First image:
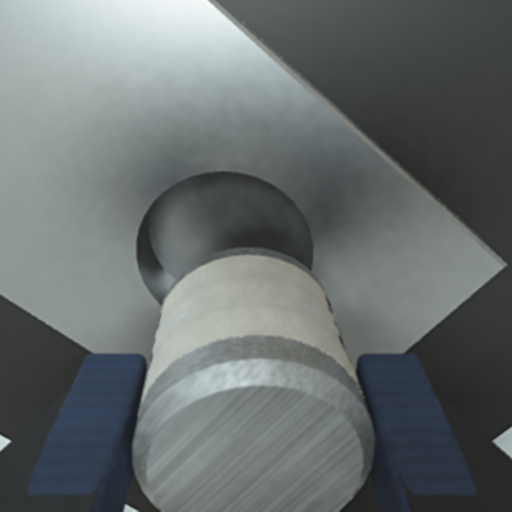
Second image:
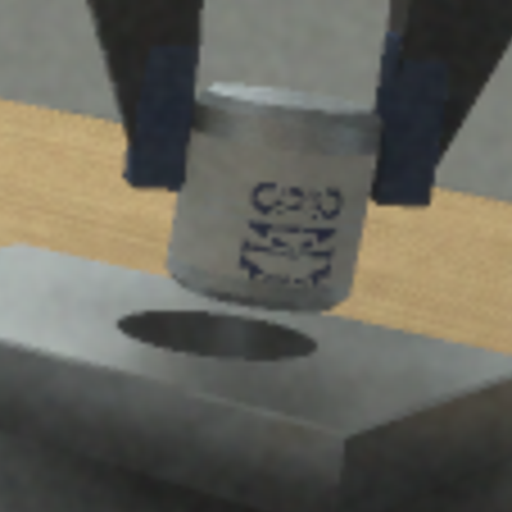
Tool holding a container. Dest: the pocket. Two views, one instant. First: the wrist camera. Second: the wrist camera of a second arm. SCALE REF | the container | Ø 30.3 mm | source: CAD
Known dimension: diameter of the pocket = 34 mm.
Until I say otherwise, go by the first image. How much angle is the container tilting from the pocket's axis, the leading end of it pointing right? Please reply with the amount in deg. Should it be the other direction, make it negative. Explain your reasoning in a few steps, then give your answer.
Leading end at (245, 318)
30 mm back along its center line: (254, 454)
If it were straight, that would be at (243, 454)
The difference has a component of 11.2 px right
At about 7.97 px/mm, that's 11.2 / 7.97 = 1.4 mm
Its back end leans asin(1.4 / 30) = 3° that way, so its leading end points left
Final answer: -3

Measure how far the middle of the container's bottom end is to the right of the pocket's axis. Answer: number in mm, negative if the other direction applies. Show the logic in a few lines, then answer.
Leading end at (245, 318), pocket at (224, 256)
Gap along the axis ≈ 9.5 mm
Pushed straight in, it lands at (246, 290)
Its miss has a component of 23.6 px right
Scale that way ≈ 5.14 px/mm
Offset = 23.6 / 5.14 = 4.6 mm
Final answer: 4.6

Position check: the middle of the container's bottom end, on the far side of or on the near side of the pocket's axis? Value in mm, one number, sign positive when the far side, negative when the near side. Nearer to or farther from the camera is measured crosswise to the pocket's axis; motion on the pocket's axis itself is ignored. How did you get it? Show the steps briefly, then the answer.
The first image: leading end at (245, 318), pocket at (224, 256)
The second image: leading end at (254, 291), pocket at (215, 334)
Let g be the gap along the axis, d the offset away from the first image's camera, and s the offset to the right in the first image
s ≈ 4.6 mm
In the first image it looks 10.6 mm out along the axis: 0.46 g + 0.89 d - 0.05 s = 10.6
In the second image it looks 7.7 mm out along the axis: 0.97 g - 0.22 d + 0.03 s = 7.7
Solving: g = 9.4 mm, d = 7.3 mm
Final answer: 7.3

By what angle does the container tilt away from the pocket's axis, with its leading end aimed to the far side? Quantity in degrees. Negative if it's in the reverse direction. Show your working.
If it were straight, the container would be seen about 34° from end-on
It's seen about 34° from end-on
Its back end leans 34 - 34 = 0°
Final answer: 0
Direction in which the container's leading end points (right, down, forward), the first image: [-0.05, -0.39, 0.92]
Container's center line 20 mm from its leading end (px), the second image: (275, 173)
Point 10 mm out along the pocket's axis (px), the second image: (222, 277)
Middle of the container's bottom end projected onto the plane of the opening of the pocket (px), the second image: (247, 346)
